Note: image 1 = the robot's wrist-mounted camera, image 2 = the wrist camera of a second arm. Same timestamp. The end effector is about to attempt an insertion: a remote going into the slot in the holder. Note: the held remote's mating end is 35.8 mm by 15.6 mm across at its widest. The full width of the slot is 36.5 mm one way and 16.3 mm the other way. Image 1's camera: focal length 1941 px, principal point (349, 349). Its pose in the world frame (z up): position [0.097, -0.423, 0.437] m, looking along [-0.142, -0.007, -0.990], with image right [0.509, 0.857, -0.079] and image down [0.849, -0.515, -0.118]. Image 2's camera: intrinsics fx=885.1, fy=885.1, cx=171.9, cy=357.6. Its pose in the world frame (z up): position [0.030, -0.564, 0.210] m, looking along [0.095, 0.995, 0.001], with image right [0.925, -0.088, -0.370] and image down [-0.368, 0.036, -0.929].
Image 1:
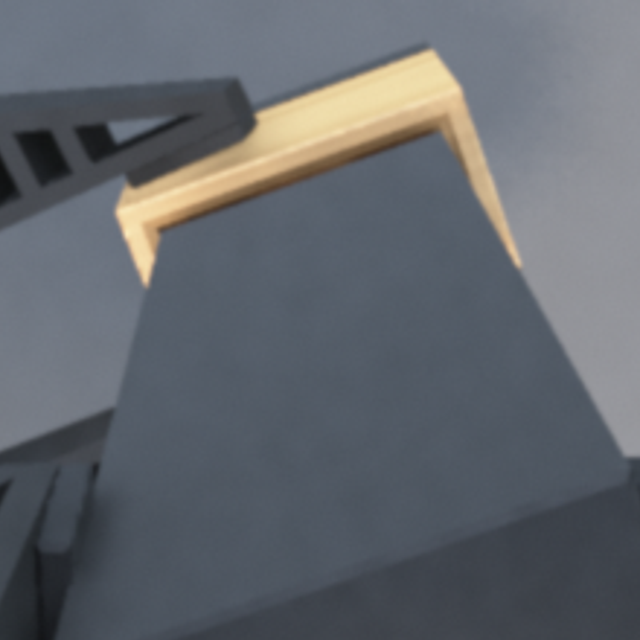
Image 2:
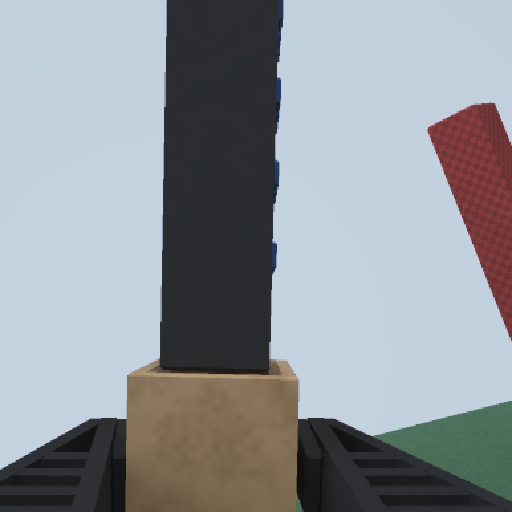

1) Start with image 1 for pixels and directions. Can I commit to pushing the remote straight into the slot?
Yes. It's lined up and straight, so guide it straight in.
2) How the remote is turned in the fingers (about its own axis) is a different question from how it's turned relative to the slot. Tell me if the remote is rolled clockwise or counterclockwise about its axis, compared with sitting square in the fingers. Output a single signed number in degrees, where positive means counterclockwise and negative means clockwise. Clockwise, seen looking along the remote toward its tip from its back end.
+20
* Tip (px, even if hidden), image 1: (322, 240)
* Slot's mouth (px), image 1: (320, 240)
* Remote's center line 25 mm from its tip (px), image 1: (328, 288)
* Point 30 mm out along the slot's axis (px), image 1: (328, 299)
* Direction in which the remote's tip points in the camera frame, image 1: [-0.04, -0.26, 0.96]
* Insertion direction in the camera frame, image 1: [-0.04, -0.26, 0.96]
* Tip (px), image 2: (219, 364)
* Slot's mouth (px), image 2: (219, 365)
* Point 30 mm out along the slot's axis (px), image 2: (223, 178)
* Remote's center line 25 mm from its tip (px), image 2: (223, 209)
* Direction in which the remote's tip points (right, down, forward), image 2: [-0.02, 1.00, 0.06]
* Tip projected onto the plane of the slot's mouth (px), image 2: (219, 365)
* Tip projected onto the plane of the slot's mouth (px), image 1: (322, 240)
